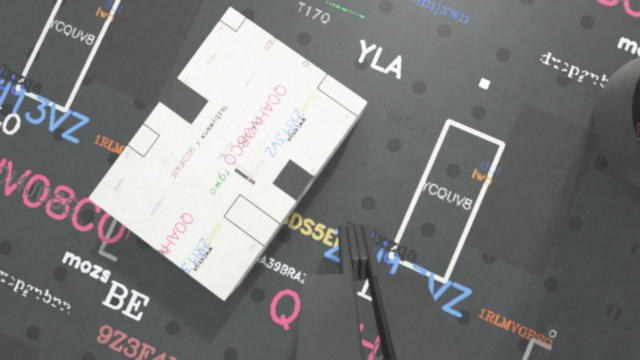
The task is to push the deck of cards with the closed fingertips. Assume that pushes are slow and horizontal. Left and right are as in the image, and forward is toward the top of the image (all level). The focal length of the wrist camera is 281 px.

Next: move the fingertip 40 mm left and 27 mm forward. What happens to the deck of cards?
It slides along with almost no turn.

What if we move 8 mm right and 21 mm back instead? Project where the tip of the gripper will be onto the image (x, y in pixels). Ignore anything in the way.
(374, 286)

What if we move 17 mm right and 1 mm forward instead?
(395, 230)

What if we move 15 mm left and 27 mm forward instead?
(315, 166)
